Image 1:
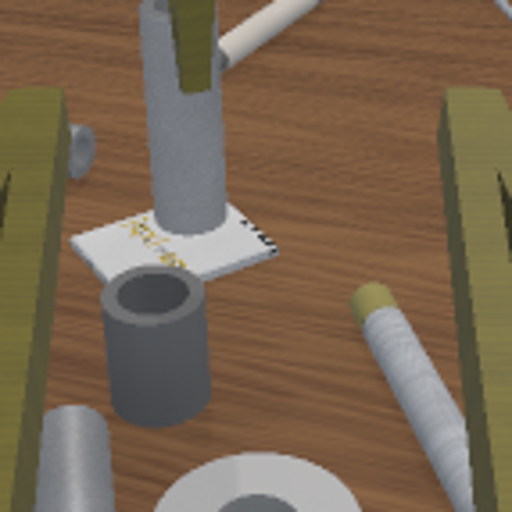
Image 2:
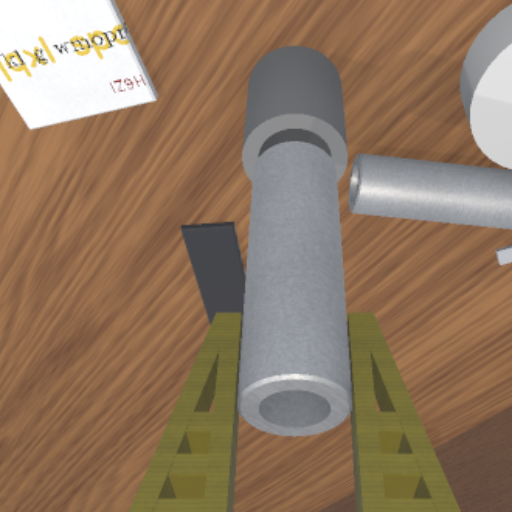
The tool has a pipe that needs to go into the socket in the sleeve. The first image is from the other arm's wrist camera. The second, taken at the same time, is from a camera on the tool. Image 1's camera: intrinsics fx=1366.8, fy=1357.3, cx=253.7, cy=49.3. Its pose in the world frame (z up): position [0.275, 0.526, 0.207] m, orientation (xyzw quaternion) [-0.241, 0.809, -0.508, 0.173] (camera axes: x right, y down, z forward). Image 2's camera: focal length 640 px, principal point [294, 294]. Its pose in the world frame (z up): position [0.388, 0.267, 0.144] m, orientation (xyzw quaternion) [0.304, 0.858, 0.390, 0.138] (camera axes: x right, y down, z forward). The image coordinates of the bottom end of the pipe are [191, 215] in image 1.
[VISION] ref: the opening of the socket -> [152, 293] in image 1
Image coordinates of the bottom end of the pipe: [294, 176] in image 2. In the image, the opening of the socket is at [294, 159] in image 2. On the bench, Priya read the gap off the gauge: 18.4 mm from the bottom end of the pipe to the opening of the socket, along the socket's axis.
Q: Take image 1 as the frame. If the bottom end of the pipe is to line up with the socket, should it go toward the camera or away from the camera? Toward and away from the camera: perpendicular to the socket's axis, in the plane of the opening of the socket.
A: toward
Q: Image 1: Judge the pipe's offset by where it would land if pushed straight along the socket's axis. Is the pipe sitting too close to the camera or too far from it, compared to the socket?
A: Too far
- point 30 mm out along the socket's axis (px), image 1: [143, 178]
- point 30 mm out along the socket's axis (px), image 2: [295, 256]
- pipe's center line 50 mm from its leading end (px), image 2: [294, 404]
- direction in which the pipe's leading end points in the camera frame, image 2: [0.00, -0.75, 0.66]
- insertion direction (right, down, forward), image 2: [0.00, -0.75, 0.66]
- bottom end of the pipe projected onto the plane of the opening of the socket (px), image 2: [294, 121]
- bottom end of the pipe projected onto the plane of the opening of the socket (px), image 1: [195, 285]
